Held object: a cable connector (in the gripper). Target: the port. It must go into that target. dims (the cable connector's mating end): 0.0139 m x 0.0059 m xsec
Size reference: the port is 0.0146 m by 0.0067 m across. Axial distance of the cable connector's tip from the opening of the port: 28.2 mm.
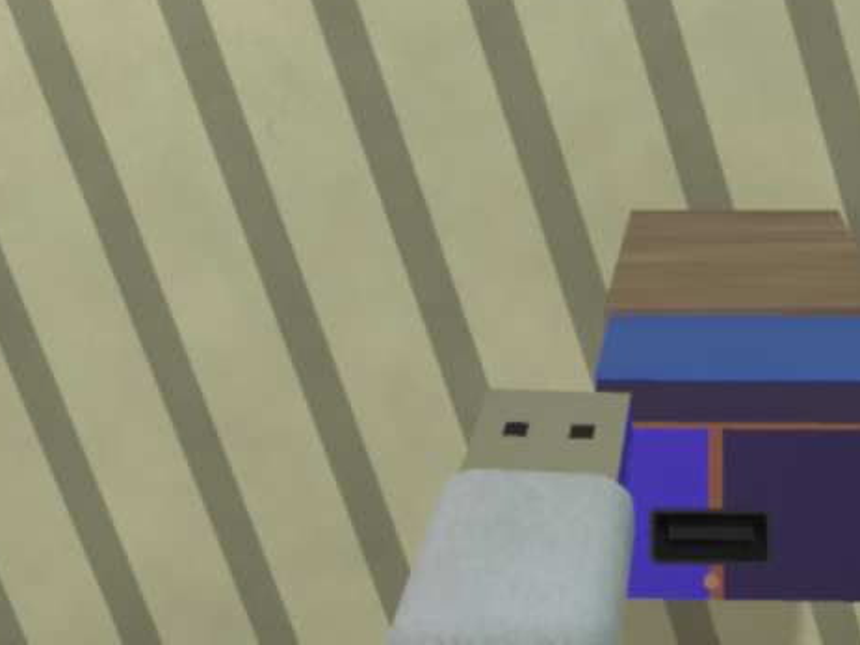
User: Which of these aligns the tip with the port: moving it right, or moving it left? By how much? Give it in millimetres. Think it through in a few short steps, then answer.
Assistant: Tip at (561, 412), port at (710, 536)
Gap along the axis ≈ 28.2 mm
Pushed straight in, it lands at (594, 305)
Its miss has a component of 140.5 px left
Scale that way ≈ 7.79 px/mm
Offset = 140.5 / 7.79 = 18.0 mm
Answer: Right, 18.0 mm

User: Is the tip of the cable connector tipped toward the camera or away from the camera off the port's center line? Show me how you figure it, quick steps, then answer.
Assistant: If it were straight, the cable connector would be seen about 28° from end-on
It's seen about 45° from end-on
Its tail end leans 45 - 28 = 17° away from the camera, so its tip points toward the camera
Answer: Toward

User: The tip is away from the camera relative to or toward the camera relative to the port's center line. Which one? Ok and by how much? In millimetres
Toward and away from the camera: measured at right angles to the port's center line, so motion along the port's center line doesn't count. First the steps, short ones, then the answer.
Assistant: Tip at (561, 412), port at (710, 536)
Gap along the axis ≈ 28.2 mm
Pushed straight in, it lands at (594, 305)
Its miss has a component of 216.4 px toward the camera
Scale that way ≈ 7.29 px/mm
Offset = 216.4 / 7.29 = 29.7 mm
Answer: Toward, 29.7 mm
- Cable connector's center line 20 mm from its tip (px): (517, 597)
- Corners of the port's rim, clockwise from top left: (654, 512), (767, 513), (767, 561), (655, 559)
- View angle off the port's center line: 33°
